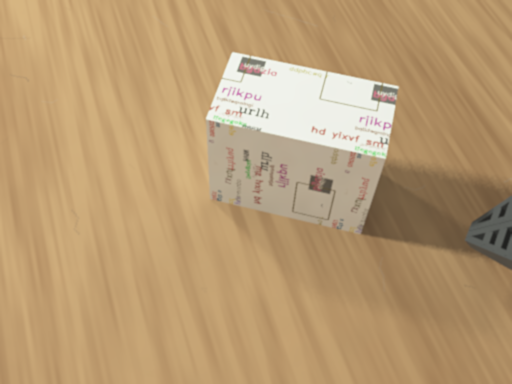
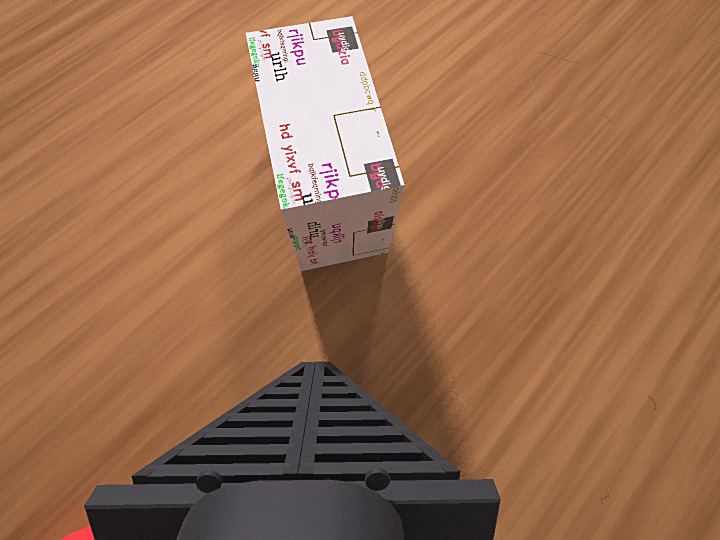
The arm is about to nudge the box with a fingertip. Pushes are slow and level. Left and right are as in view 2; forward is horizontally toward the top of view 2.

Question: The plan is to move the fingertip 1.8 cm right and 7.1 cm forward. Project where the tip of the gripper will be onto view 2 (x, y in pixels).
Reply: (368, 185)

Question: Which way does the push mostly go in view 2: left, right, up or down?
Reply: up

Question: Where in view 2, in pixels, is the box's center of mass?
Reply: (324, 154)

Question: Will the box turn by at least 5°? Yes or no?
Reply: Yes
